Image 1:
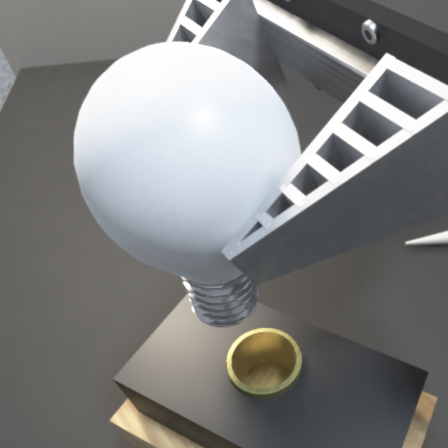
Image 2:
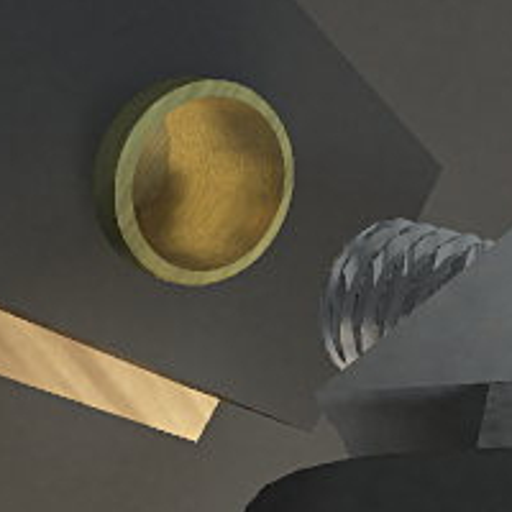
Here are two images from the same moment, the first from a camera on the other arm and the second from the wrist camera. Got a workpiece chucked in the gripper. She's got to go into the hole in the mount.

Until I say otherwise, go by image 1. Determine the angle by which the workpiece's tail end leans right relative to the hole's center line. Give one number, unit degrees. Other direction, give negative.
1
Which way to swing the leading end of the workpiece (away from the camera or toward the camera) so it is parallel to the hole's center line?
Toward
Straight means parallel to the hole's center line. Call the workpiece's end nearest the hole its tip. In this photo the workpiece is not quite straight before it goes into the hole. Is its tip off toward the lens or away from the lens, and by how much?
Away from the lens, 2°
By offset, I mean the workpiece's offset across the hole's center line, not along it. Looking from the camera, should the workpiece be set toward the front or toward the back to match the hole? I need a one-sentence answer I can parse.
It should be set toward the front.
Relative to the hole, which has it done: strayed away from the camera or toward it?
away
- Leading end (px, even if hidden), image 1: [226, 301]
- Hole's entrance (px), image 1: [263, 358]
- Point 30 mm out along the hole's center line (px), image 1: [256, 314]
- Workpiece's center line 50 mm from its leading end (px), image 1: [202, 197]
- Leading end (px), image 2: [375, 296]
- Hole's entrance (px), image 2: [215, 184]
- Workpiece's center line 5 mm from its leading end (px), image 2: [400, 303]
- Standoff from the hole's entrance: 21.2 mm
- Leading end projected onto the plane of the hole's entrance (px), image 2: [273, 267]
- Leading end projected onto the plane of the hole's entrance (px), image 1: [233, 332]
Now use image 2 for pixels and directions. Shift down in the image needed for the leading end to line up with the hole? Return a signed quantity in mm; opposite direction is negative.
-10.0
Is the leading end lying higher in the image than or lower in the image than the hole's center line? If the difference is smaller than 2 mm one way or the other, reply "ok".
Lower
